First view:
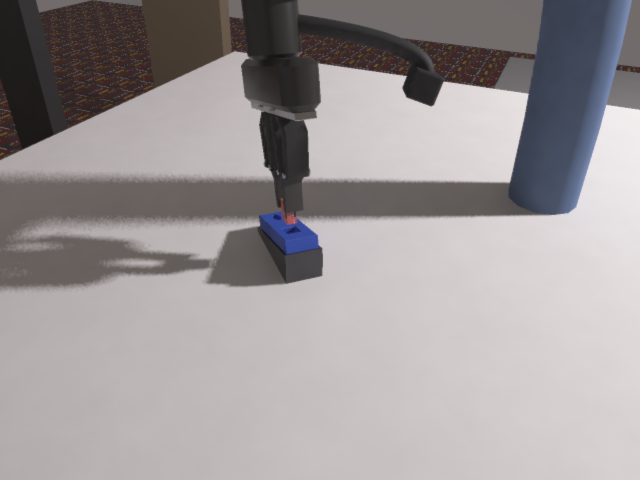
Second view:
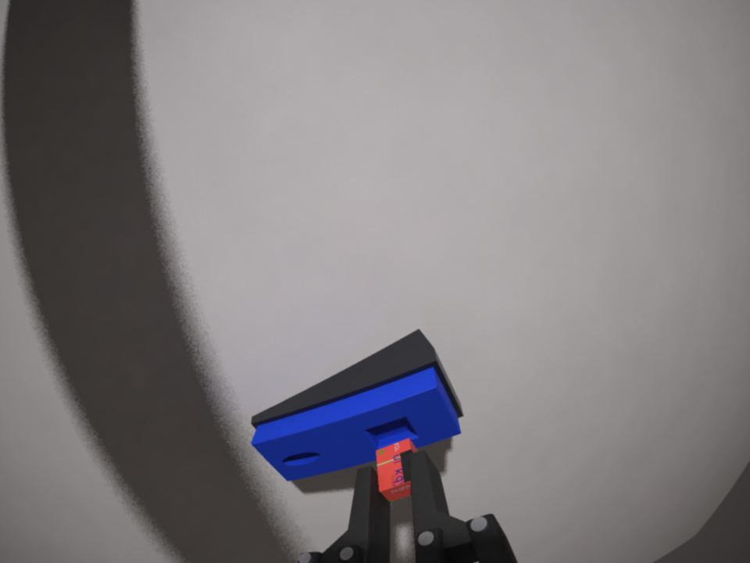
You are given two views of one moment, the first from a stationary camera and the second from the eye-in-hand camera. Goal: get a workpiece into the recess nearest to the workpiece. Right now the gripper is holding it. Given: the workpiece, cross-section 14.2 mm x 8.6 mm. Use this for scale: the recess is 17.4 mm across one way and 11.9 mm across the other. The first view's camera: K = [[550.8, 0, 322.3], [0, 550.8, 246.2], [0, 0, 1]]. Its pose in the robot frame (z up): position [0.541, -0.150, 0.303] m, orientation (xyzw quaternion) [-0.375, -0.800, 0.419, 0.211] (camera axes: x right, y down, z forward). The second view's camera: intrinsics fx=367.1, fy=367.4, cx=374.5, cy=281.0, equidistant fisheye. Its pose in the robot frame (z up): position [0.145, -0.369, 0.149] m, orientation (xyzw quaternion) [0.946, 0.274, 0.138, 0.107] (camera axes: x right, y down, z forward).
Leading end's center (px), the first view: (289,221)
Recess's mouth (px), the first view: (290,229)
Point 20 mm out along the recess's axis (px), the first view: (288,208)
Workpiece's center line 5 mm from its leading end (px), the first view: (289,216)
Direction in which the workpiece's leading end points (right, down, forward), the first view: [0.07, 0.90, 0.42]
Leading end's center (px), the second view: (396,450)
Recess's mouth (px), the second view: (391,434)
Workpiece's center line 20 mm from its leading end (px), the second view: (402,490)
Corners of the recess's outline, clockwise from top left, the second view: (365,431), (404,418), (416,436), (378,448)
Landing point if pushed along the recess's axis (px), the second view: (396,434)
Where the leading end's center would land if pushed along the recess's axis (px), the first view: (290,230)
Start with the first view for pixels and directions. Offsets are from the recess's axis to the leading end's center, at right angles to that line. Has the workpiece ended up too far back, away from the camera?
No
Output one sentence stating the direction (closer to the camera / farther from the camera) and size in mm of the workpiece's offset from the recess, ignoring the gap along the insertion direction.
The workpiece is 2 mm closer to the camera.
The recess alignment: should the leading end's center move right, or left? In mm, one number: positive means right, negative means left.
0
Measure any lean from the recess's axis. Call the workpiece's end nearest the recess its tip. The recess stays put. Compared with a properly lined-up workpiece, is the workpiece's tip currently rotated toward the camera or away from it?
The tip is rotated 5° away from the camera.
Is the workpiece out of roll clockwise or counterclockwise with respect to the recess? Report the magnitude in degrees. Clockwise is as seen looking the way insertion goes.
Counterclockwise, 1°
